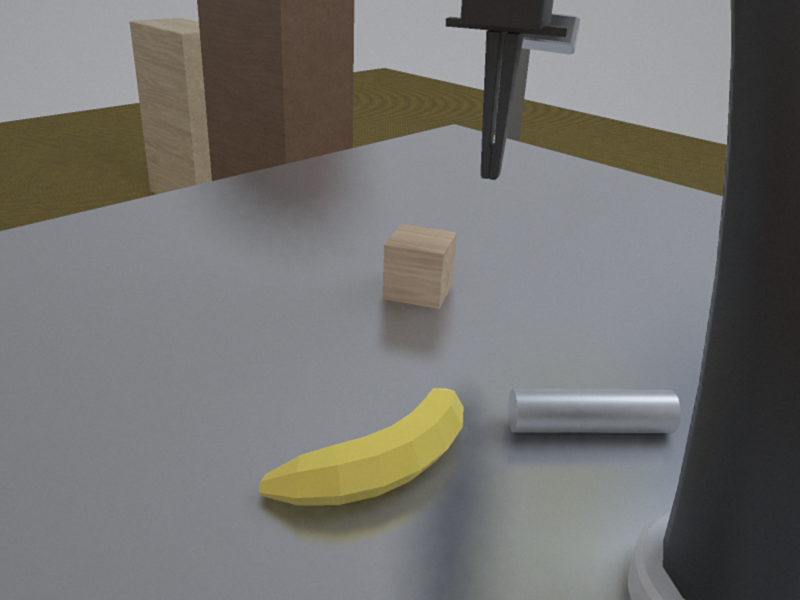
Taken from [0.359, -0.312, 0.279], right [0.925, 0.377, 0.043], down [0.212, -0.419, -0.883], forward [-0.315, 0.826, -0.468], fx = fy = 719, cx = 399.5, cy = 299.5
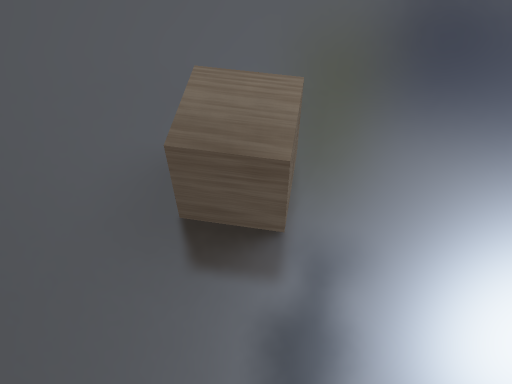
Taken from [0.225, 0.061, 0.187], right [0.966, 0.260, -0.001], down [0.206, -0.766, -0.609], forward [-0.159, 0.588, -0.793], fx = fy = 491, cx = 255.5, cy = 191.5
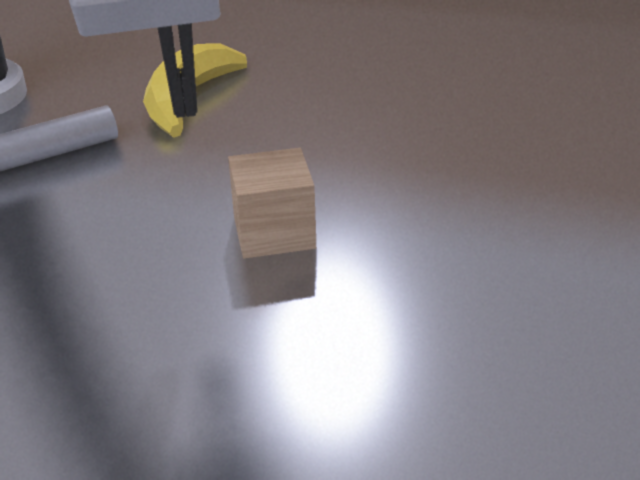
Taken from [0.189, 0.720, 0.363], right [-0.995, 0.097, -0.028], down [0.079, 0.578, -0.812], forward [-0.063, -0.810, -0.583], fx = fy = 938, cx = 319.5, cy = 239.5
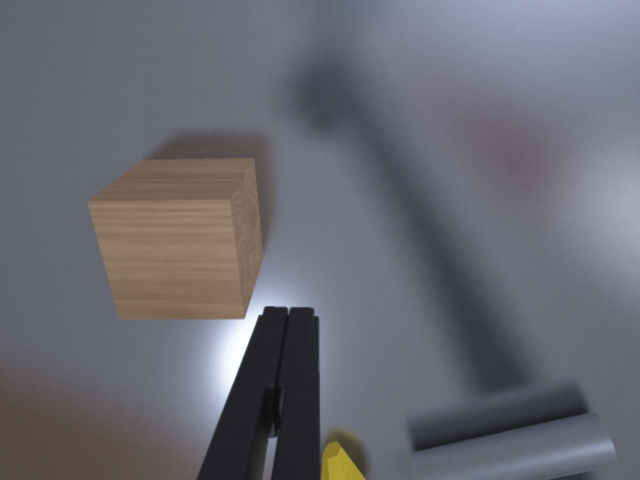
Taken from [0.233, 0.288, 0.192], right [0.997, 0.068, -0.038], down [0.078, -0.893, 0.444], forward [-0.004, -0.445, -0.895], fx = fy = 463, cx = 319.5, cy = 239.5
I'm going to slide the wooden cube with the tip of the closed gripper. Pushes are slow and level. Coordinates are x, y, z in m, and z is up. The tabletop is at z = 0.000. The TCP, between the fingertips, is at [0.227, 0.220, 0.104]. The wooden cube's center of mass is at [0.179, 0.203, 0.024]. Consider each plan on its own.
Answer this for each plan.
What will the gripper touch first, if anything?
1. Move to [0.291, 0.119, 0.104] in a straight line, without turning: Nothing
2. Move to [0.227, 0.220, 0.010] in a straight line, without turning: Nothing
